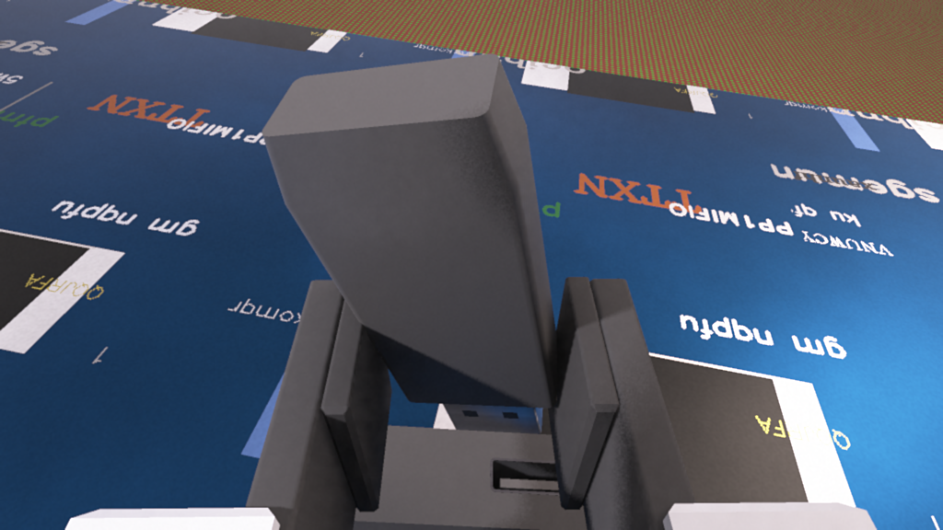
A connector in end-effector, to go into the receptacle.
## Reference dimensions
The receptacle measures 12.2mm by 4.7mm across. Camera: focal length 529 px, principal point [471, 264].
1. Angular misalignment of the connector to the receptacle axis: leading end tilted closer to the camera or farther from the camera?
farther

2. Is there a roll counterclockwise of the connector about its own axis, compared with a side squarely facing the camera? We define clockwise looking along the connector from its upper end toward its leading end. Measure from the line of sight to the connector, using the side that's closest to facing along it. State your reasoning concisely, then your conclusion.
Across its leading end, its midline runs from [457, 415] to [542, 419]
Square to the camera, that would run from [458, 432] to [539, 401]
So it's rolled about 25° clockwise
=> no

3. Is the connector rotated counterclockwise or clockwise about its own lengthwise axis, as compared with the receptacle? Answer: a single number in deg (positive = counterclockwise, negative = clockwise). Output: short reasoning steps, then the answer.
Across its leading end, its midline runs from [457, 415] to [542, 419]
Matched to the receptacle, that would run from [457, 420] to [542, 413]
So it's rolled about 8° clockwise
=> -8

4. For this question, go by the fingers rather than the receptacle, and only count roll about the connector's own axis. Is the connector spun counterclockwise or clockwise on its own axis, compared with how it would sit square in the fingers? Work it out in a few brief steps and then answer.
Across its leading end, its midline runs from [457, 415] to [542, 419]
Square in the fingers, that would run from [457, 421] to [542, 412]
So it's rolled about 9° clockwise
=> clockwise

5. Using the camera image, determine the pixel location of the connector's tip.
[499, 417]

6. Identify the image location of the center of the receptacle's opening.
[531, 476]

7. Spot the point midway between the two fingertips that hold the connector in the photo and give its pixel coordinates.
[468, 338]

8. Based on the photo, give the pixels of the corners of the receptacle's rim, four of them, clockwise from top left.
[492, 460], [568, 464], [571, 493], [492, 489]

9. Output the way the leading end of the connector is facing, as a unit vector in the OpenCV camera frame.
[0.20, 0.65, 0.74]

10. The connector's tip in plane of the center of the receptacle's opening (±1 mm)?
no

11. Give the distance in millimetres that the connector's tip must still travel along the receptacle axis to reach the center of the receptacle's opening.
14.5 mm

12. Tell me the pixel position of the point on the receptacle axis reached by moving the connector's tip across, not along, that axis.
[548, 428]

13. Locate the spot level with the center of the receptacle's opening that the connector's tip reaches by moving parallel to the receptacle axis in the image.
[488, 465]
